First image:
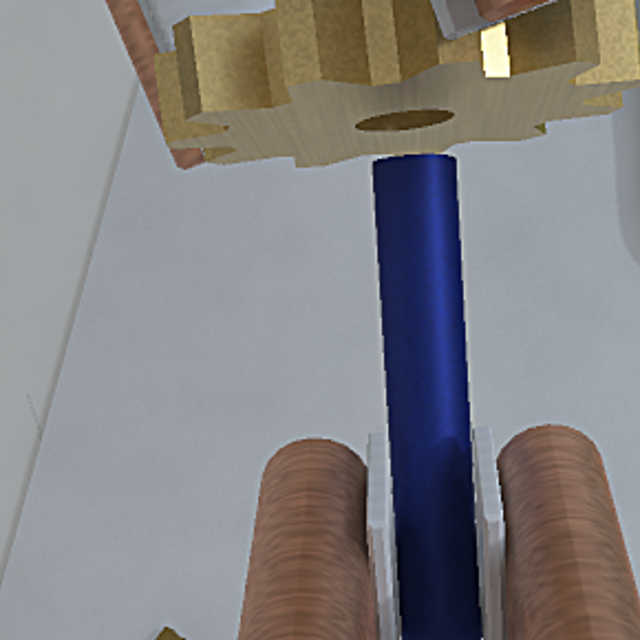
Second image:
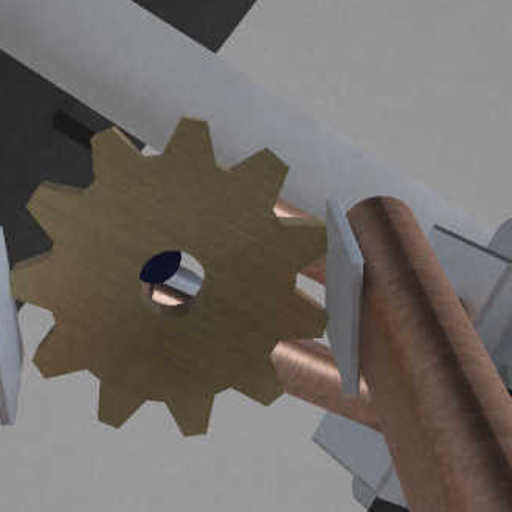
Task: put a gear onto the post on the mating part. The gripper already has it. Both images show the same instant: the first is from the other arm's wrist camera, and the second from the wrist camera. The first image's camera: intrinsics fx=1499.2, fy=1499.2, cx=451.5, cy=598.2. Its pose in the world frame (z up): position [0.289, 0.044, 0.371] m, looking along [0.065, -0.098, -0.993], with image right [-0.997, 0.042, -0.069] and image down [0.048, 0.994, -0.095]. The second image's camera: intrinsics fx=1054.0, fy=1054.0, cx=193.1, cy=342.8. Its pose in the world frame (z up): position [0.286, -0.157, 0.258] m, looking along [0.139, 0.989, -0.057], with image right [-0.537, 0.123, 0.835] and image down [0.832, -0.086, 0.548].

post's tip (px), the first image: (413, 160)
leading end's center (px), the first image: (404, 120)
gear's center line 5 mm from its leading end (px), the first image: (398, 63)
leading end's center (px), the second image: (171, 273)
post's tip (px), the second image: (153, 256)
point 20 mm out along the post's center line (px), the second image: (160, 278)
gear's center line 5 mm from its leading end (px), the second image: (172, 280)
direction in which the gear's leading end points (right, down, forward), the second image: [-0.04, -0.26, 0.96]
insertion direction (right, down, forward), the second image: [-0.07, -0.21, 0.97]
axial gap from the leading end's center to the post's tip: 3 mm
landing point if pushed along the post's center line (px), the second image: (170, 269)
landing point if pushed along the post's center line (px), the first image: (407, 156)
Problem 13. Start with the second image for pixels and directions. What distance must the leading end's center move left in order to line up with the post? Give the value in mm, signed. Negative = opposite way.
2
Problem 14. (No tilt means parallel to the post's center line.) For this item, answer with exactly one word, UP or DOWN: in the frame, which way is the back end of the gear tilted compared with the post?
DOWN
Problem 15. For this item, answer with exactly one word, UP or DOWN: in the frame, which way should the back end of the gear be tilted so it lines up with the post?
UP
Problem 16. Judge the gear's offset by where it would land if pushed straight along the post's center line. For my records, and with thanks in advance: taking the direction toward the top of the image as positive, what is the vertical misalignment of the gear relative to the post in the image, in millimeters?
-2 mm
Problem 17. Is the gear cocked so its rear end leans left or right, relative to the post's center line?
left
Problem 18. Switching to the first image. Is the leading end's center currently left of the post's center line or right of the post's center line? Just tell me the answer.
left
